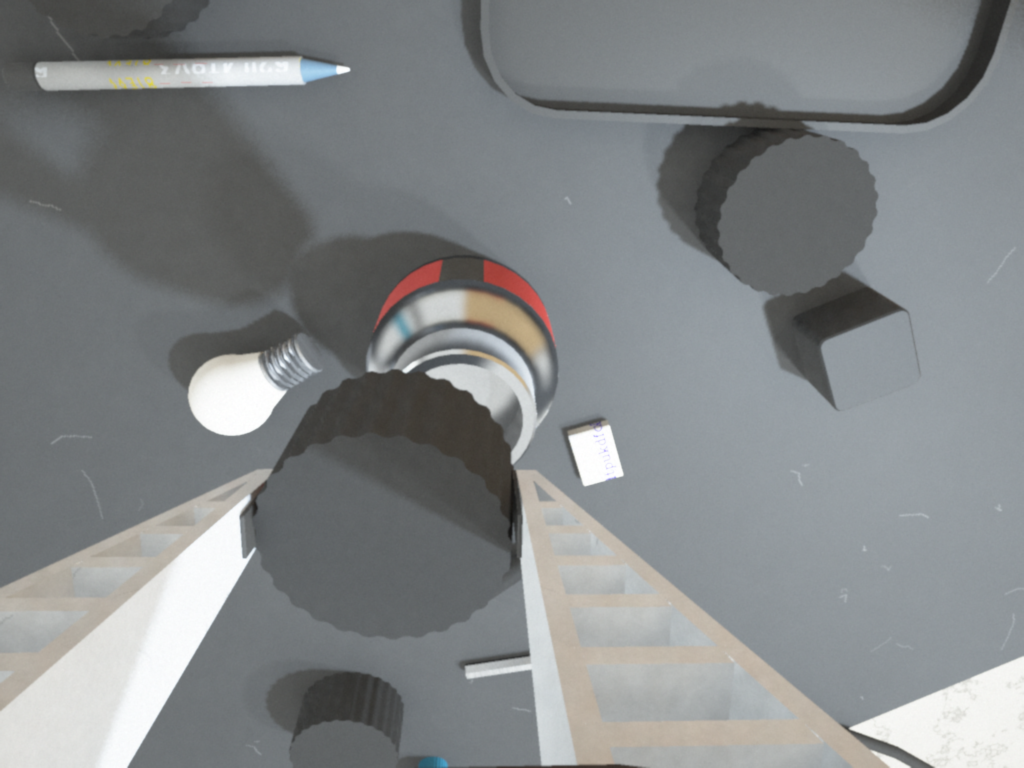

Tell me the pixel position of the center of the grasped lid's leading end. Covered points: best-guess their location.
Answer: [403, 468]
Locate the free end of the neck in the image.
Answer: [459, 421]
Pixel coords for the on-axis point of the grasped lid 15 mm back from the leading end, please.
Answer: [393, 506]
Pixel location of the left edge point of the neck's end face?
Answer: [385, 413]
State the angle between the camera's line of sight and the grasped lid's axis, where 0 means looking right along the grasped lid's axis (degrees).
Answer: 35
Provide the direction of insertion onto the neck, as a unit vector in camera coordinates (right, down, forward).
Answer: [-0.04, -0.44, 0.90]
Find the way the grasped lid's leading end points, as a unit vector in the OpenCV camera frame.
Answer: [0.01, -0.45, 0.89]
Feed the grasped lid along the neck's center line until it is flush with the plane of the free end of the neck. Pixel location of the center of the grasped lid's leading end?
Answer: [419, 384]
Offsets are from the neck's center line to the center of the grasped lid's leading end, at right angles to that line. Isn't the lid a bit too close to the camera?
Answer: Yes
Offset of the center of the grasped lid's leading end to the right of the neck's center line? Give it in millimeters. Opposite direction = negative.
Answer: -14
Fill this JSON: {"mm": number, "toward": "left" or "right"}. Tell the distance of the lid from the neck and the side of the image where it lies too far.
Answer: {"mm": 14, "toward": "left"}
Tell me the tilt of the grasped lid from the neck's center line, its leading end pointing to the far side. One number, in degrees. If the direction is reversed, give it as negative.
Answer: -1
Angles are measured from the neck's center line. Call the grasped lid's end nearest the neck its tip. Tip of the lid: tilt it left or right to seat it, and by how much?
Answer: Left by 3°
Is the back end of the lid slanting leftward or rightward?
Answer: It slants leftward.
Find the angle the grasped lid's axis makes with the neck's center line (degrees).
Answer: 3
